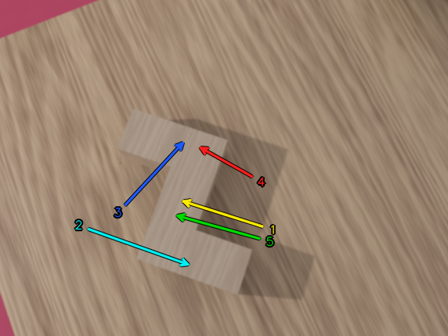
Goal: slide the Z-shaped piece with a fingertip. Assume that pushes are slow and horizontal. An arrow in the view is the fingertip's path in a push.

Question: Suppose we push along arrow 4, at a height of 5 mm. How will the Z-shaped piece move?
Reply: It slides, and turns counterclockwise by about 20° (seen from above).

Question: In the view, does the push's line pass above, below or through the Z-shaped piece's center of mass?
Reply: Above it

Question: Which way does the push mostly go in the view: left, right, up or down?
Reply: left

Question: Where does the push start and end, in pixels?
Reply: From [251, 176] to [201, 147]
